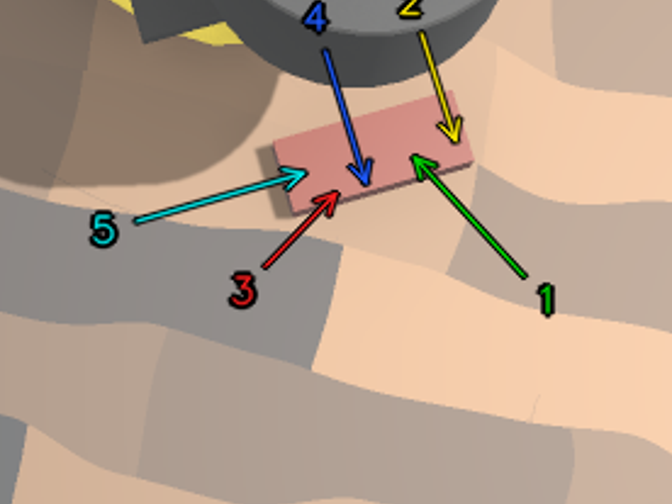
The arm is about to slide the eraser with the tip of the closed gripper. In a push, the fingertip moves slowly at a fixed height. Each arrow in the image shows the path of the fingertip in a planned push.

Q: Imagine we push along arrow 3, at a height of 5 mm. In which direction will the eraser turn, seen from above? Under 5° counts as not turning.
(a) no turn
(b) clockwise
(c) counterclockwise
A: b
